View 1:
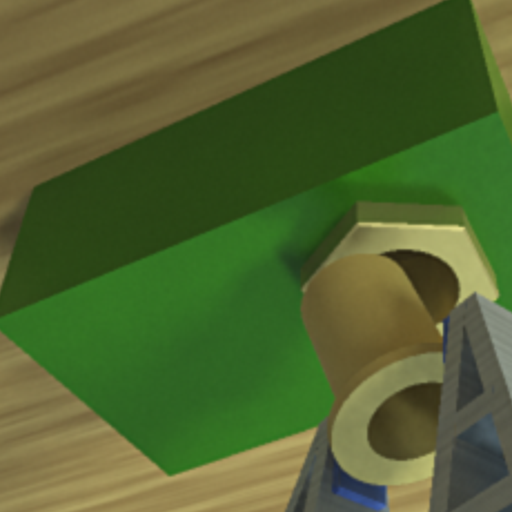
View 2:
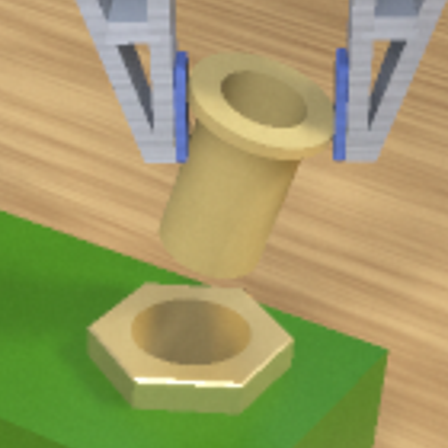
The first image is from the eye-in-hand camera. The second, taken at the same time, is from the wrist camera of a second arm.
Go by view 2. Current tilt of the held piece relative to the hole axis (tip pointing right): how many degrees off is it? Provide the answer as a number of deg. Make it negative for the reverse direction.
-14

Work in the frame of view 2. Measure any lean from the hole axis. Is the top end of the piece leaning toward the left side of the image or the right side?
Right side

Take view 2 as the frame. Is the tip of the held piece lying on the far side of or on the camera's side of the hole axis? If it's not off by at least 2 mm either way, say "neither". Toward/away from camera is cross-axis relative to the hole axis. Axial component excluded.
Far side

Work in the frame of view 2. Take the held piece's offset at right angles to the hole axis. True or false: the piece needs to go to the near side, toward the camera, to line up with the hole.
True

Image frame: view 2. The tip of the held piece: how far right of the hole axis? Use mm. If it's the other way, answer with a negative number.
2

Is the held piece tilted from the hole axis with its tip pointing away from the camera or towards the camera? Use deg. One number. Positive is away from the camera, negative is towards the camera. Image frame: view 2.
8
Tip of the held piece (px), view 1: [355, 301]
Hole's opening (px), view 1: [401, 294]
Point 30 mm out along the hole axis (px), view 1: [416, 439]
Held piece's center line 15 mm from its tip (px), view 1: [387, 363]
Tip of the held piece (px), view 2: [209, 242]
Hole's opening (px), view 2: [190, 331]
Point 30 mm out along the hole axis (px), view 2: [200, 156]
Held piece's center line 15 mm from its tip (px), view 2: [238, 166]
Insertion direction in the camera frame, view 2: [-0.03, 0.75, 0.67]
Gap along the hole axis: 10 mm
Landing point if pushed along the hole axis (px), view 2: [206, 295]
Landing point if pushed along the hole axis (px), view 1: [353, 258]

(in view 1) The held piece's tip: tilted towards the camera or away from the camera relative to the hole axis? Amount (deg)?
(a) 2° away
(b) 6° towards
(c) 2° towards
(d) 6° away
d

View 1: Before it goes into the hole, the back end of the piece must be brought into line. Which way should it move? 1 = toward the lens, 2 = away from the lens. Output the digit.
2

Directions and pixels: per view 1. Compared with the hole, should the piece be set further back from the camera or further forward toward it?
Further back

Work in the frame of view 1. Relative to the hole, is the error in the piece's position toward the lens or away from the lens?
Toward the lens
